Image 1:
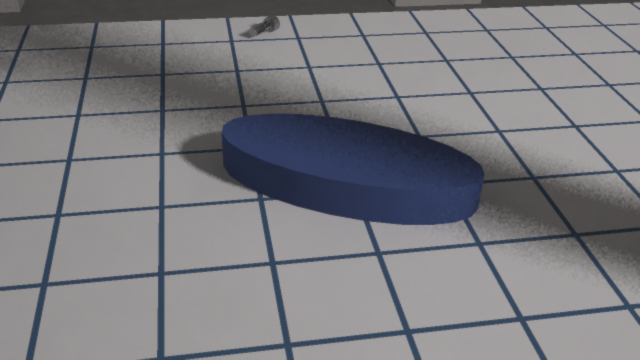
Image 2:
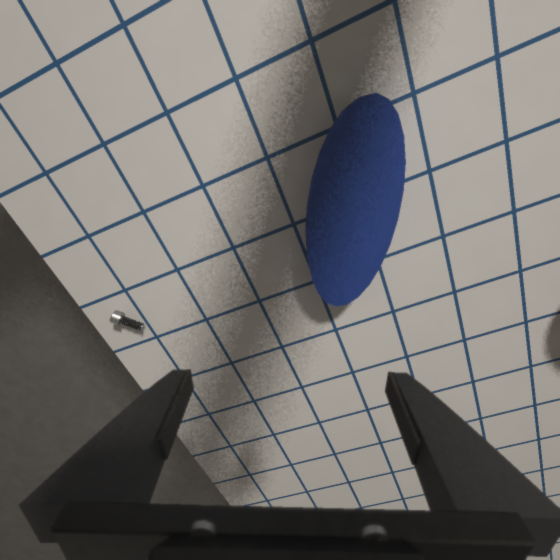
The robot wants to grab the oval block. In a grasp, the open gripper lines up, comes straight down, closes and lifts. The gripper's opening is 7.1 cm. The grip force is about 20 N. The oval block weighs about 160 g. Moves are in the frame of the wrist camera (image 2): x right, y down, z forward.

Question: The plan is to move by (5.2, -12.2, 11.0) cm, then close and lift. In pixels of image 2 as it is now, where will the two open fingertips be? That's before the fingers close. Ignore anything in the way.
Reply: (307, 160) and (407, 159)

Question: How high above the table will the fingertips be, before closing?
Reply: 0.6 cm

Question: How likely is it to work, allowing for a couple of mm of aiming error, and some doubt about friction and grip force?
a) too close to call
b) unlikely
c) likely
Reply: c

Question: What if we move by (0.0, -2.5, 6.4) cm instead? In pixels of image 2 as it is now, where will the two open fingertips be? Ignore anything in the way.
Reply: (223, 300) and (348, 300)
